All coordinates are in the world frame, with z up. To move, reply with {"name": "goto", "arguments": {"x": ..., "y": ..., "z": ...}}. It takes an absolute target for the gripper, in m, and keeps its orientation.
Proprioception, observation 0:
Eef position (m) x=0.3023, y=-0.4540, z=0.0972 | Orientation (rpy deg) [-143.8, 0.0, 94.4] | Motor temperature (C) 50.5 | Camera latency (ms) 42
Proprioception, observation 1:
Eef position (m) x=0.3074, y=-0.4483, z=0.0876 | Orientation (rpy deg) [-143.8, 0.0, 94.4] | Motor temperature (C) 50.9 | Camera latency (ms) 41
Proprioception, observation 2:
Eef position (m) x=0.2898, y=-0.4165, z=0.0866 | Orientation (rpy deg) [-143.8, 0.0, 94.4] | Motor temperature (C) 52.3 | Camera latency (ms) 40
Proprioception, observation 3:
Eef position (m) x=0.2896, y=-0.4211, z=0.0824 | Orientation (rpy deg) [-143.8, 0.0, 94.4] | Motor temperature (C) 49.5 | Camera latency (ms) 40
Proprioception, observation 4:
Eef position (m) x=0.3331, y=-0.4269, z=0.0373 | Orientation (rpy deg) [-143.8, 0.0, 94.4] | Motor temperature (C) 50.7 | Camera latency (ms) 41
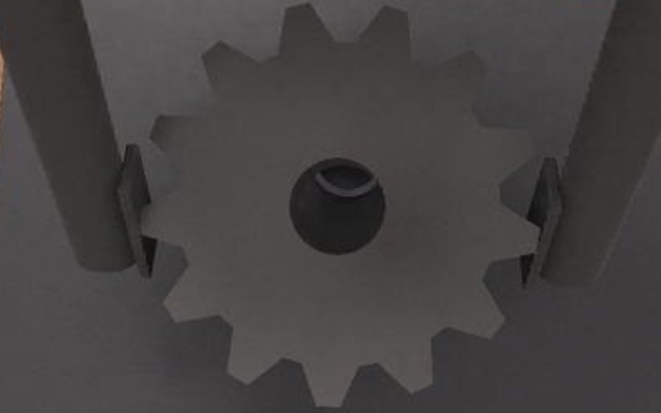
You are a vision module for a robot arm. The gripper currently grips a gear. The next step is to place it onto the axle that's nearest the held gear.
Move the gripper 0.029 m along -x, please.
{"name": "goto", "arguments": {"x": 0.3041, "y": -0.4269, "z": 0.0373}}
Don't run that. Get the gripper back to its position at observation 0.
{"name": "goto", "arguments": {"x": 0.3023, "y": -0.4540, "z": 0.0972}}
